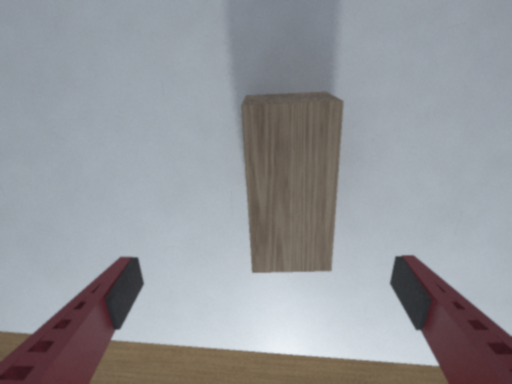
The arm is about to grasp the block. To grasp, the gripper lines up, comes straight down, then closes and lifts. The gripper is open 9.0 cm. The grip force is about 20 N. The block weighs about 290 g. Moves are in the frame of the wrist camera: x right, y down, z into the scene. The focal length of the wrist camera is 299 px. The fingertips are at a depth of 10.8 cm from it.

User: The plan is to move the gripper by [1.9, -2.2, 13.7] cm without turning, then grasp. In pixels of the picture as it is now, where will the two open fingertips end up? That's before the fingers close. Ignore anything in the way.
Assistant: [228, 199] and [339, 198]

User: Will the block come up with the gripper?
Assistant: Yes

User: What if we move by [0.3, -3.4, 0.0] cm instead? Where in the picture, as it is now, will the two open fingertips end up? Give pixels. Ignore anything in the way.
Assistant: [150, 176] and [401, 173]

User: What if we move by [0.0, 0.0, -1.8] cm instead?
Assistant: [120, 285] and [418, 284]

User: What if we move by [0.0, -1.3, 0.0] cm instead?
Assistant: [141, 234] and [391, 232]

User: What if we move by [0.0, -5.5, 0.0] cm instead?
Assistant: [141, 120] and [391, 115]

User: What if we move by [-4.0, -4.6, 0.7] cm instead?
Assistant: [47, 146] and [278, 143]

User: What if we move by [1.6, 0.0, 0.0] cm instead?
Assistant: [184, 271] and [435, 270]
